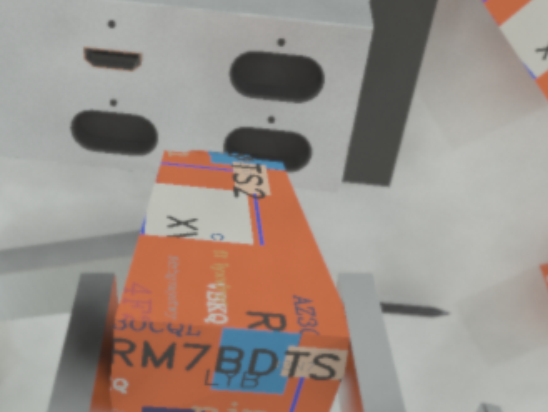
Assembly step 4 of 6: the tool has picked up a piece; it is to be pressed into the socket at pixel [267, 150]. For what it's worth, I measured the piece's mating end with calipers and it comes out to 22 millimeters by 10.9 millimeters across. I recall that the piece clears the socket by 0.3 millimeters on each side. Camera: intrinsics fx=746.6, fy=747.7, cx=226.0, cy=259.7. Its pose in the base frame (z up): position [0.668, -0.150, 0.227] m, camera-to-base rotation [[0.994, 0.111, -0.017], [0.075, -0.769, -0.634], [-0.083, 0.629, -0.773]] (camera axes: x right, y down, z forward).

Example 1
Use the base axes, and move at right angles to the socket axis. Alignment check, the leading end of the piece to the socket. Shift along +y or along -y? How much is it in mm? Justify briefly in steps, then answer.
Move right ≈ 11.9 mm, along [1.00, -0.02, 0.00]
Move farther from the camera ≈ 5.8 mm, along [-0.02, -1.00, 0.00]
y: 11.9 × -0.02 + 5.8 × -1.0 = -6.0 mm
Answer: -y, 6.0 mm
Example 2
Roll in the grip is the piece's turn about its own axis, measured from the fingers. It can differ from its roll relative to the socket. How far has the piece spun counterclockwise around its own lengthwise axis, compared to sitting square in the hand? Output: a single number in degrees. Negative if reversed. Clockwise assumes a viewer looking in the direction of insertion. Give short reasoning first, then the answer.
Across its tip, its midline runs from [175, 166] to [260, 174]
Square in the fingers, that would run from [175, 171] to [260, 169]
So it's rolled about 8° clockwise
Answer: -8
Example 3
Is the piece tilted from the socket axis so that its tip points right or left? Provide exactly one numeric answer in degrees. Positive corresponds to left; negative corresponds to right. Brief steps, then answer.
Tip at [217, 170]
50 mm back along its center line: [224, 317]
If it were straight, that would be at [193, 312]
The difference has a component of 31.2 px right
At about 5.27 px/mm, that's 31.2 / 5.27 = 5.9 mm
Its rear end leans asin(5.9 / 50) = 7° that way, so its tip points left
Answer: 7
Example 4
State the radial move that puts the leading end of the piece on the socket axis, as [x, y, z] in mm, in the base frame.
[11.8, -6.0, 0.0]
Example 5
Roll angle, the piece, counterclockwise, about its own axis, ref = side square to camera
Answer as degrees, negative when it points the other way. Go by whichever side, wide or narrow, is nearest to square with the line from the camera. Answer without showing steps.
-10
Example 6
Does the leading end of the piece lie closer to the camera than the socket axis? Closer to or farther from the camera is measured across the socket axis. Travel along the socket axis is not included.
Yes
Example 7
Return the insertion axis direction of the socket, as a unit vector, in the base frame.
[0.00, 0.00, -1.00]
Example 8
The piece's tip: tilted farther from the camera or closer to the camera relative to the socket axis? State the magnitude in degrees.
Closer, 1 degree
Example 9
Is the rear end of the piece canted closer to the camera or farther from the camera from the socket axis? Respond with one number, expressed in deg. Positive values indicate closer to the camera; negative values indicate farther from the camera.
-1
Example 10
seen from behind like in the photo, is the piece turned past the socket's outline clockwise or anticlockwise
clockwise
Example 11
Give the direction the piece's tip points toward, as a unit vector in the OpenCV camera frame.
[-0.03, -0.65, 0.76]
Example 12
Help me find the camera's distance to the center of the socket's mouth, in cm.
20.3 cm
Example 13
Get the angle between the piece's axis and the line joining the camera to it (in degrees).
34 degrees
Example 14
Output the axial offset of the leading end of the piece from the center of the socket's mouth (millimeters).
22.1 mm
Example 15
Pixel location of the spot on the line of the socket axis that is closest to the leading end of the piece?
[263, 196]
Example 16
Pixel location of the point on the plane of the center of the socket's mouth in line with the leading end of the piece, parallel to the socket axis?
[225, 125]
